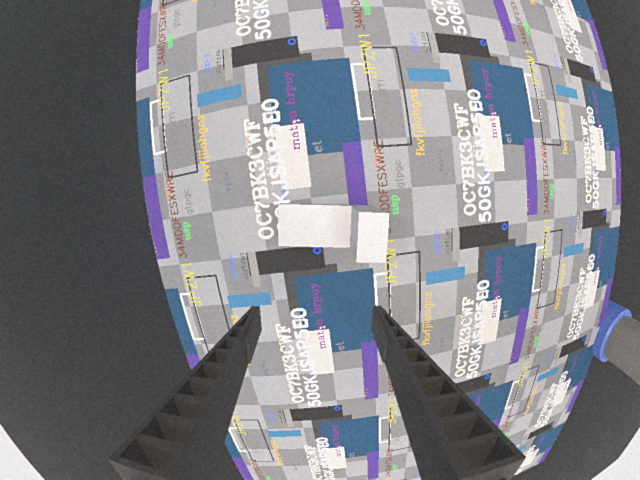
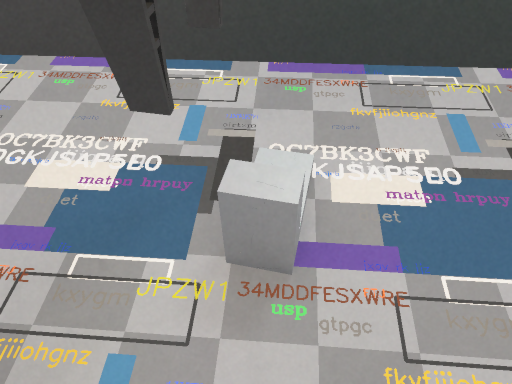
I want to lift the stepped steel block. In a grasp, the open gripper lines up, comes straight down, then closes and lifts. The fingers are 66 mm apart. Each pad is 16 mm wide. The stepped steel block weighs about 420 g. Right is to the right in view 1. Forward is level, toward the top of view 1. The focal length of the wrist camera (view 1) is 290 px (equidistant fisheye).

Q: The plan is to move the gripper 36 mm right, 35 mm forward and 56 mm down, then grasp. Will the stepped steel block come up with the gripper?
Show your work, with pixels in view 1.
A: Open fingertips: (320, 240) and (407, 240)
Their height above the table: 24 mm
Way in: clear.
The fingers overlap it by 27 mm from their tips.
Width at the pads: 19 mm
Once gripped, the pads press on it head-on.
Weight: about 420 g
Center of mass: (345, 228), 16 mm horizontally from the middle of where it's gripped
The pads can hold that.
Answer: Yes
